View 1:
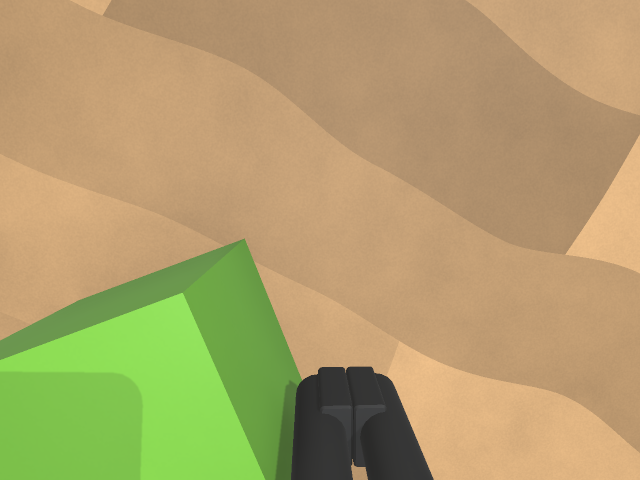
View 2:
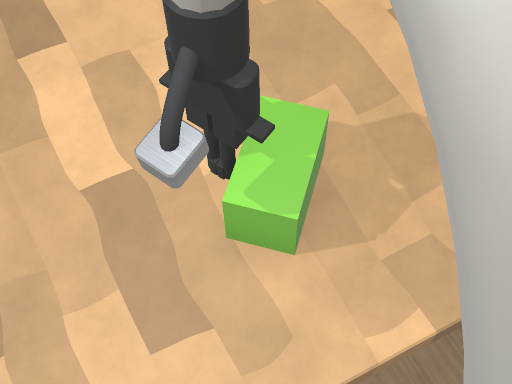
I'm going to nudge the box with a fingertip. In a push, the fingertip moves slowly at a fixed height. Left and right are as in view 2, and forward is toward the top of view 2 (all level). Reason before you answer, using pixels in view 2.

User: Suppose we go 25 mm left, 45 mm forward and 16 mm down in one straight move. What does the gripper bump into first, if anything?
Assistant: Path of the gripper's tip: (222, 169) to (198, 138)
Height above the table: 32 mm to 16 mm
Nothing is in the way.
Answer: Nothing
